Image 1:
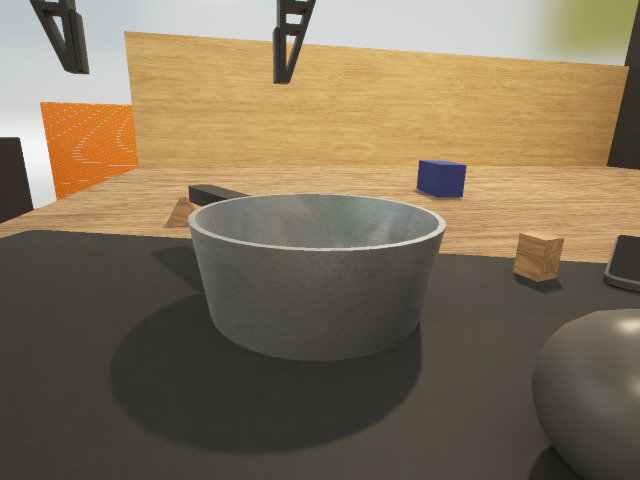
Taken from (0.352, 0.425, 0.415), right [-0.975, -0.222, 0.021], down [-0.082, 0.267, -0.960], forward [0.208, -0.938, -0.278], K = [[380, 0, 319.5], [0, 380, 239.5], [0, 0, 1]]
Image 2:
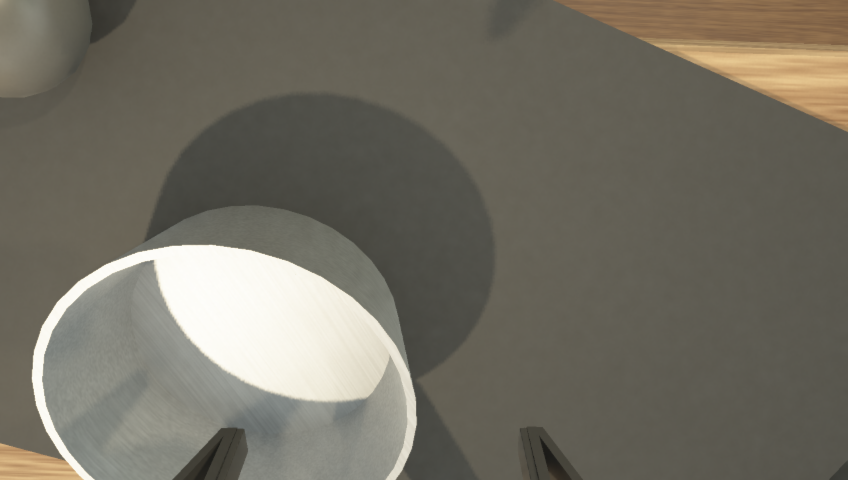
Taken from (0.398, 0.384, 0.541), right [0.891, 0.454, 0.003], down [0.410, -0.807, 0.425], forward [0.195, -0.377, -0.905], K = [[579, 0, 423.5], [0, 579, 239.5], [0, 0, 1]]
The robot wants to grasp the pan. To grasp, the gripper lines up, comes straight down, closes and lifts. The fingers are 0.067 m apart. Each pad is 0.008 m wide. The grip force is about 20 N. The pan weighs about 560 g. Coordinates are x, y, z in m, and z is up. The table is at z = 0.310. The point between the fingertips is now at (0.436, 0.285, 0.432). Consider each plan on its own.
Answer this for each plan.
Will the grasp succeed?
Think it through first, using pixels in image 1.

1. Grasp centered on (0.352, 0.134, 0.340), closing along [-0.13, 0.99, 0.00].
Open fingertips: (406, 244) and (397, 221)
Their height above the table: 0.030 m
Way in: a finger hits the pan at (415, 206).
Answer: No.

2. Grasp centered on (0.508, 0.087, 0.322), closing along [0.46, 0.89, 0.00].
Open fingertips: (211, 232) and (265, 220)
Their height above the table: 0.012 m
Way in: a finger hits the pan at (205, 187).
Answer: No.
